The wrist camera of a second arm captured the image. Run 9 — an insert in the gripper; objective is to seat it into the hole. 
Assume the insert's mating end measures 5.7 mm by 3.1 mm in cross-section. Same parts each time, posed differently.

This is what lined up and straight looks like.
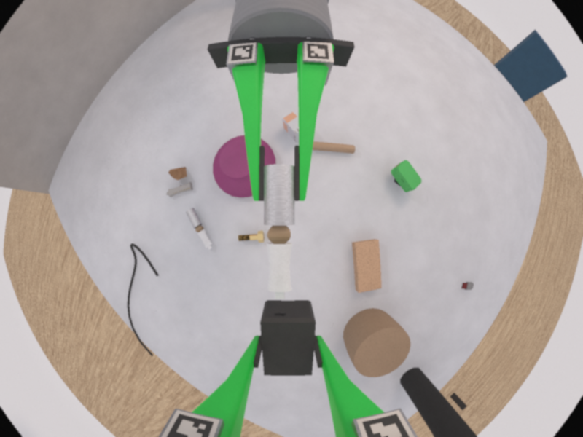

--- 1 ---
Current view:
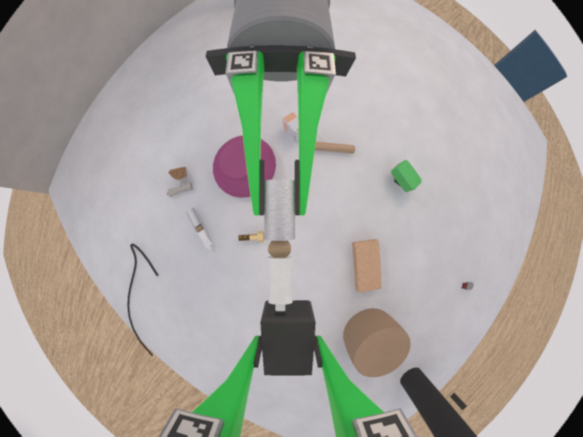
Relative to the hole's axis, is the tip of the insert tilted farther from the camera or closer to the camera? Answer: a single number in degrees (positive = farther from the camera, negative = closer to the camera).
0

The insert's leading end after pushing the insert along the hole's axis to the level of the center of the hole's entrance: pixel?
(280, 314)

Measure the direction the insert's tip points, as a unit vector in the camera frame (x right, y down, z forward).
[0.00, 1.00, 0.06]

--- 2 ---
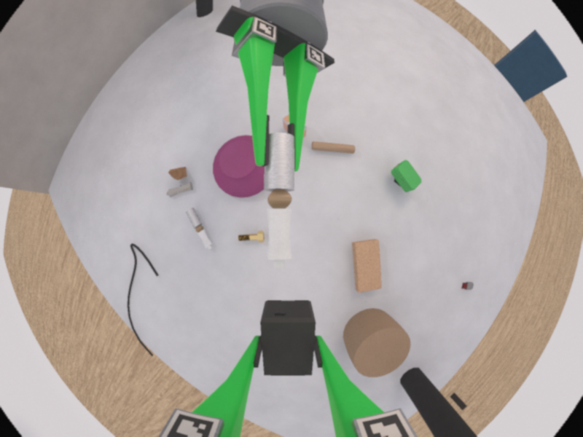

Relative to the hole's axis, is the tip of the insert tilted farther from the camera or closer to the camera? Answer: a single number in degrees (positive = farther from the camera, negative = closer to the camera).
-4

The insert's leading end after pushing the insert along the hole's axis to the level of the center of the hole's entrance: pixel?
(280, 314)

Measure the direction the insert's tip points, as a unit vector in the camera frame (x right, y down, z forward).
[0.00, 1.00, 0.00]

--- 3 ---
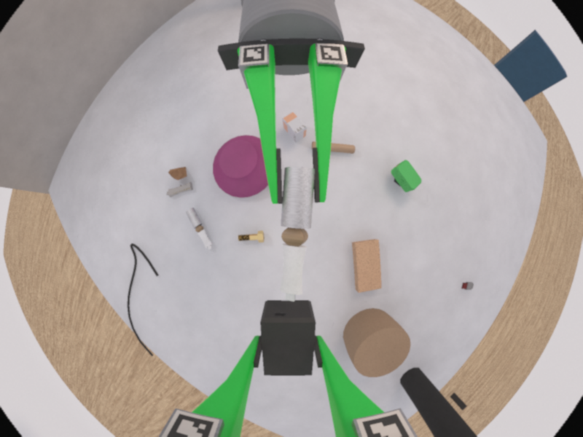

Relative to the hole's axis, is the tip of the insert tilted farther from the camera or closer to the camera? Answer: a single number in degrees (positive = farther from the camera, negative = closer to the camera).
1

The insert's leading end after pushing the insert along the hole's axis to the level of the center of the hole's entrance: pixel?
(290, 313)

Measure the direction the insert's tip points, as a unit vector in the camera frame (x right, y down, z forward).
[-0.07, 0.99, 0.08]

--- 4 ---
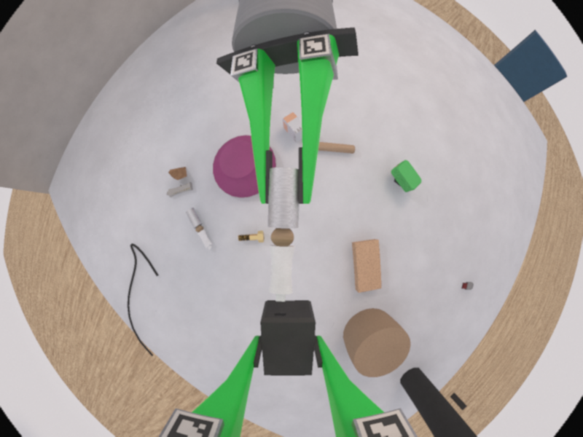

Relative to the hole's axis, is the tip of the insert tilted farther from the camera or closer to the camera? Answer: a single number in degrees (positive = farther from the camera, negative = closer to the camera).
-1

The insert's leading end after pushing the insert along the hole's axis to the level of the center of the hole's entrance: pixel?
(280, 314)

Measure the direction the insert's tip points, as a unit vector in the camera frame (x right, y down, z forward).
[-0.04, 1.00, 0.05]

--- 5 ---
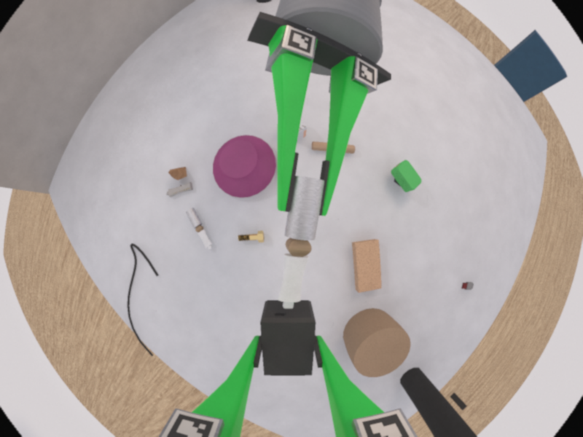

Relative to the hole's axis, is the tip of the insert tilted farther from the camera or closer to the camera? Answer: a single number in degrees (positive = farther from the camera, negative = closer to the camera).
3

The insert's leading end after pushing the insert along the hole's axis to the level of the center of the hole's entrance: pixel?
(287, 314)

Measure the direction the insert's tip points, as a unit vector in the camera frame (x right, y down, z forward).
[-0.15, 0.98, 0.12]

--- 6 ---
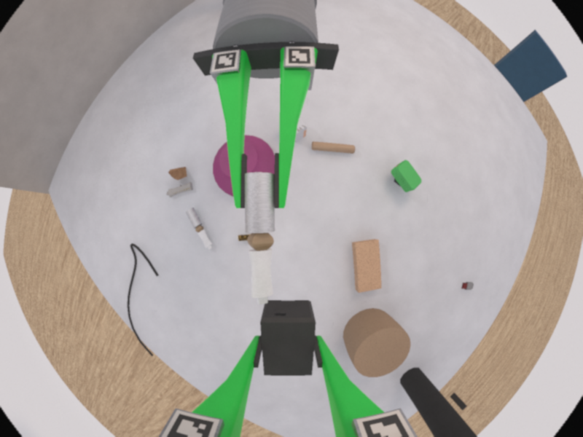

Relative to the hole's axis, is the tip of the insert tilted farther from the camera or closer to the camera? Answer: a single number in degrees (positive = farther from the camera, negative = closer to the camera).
0

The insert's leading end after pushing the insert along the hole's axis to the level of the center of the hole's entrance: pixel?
(263, 312)

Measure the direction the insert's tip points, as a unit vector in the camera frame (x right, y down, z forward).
[0.01, 1.00, 0.07]

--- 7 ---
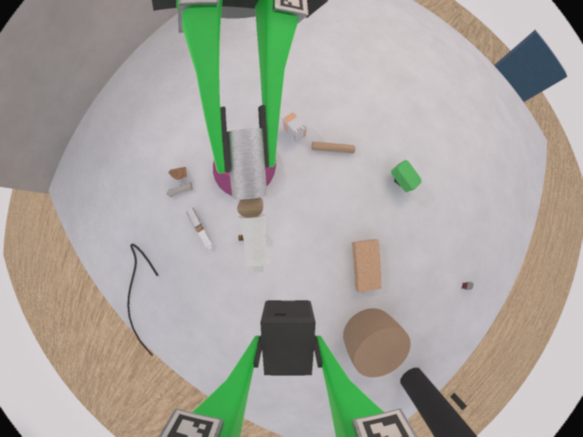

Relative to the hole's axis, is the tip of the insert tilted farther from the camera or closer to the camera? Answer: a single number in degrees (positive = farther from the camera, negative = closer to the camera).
16

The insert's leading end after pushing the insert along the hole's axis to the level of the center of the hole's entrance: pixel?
(260, 314)

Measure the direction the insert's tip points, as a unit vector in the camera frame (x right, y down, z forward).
[0.05, 0.94, 0.35]
